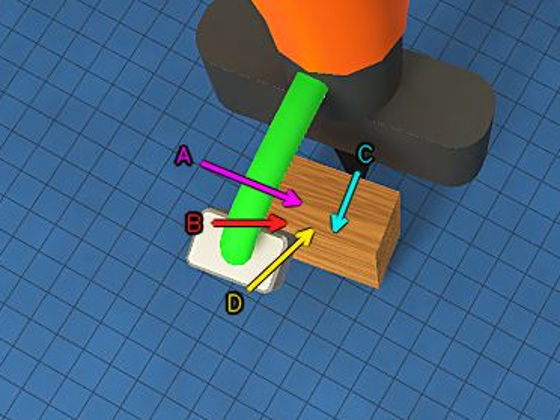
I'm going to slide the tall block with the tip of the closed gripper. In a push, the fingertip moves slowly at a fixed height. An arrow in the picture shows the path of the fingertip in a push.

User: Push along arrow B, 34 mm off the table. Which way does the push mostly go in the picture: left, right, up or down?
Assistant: right

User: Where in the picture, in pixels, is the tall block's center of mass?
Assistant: [330, 222]

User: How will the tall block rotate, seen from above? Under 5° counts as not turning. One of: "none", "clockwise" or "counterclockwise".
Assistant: none
